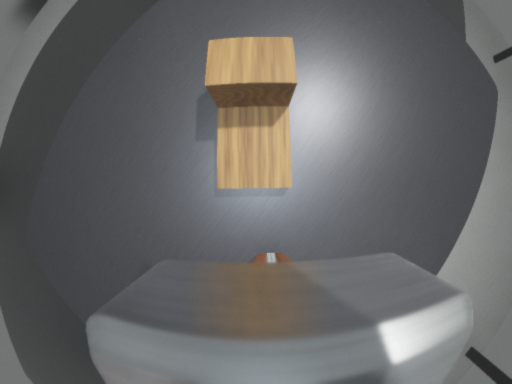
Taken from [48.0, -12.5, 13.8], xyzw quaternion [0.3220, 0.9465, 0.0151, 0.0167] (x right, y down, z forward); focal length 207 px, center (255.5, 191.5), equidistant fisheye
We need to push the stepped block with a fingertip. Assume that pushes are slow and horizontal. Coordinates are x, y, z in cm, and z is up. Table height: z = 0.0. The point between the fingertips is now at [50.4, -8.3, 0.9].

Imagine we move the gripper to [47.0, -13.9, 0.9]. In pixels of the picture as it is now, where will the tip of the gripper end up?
[260, 156]

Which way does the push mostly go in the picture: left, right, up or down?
up

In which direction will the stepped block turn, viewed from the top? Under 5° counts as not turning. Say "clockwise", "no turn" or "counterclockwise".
no turn
